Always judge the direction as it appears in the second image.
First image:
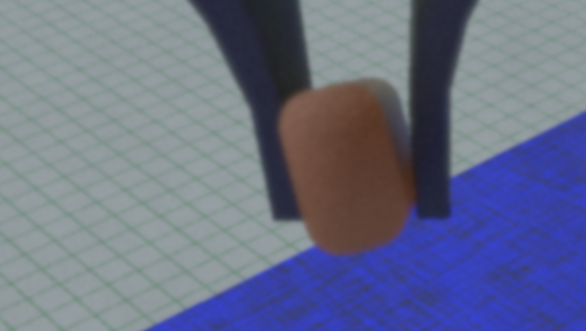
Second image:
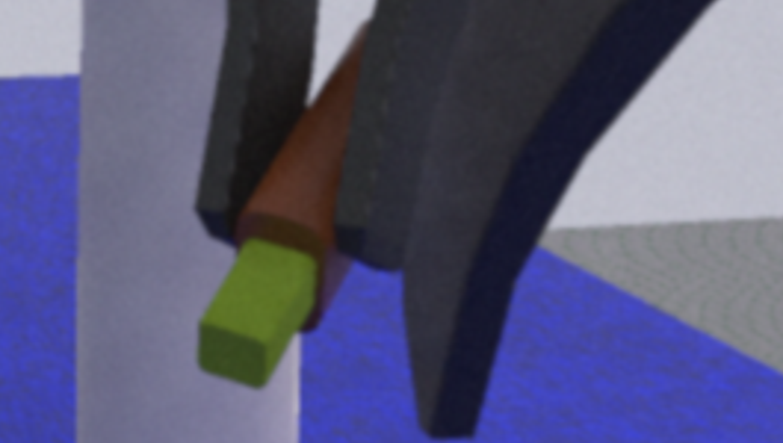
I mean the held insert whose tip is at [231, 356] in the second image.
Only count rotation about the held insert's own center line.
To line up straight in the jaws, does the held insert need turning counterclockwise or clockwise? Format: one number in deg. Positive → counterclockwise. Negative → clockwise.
14
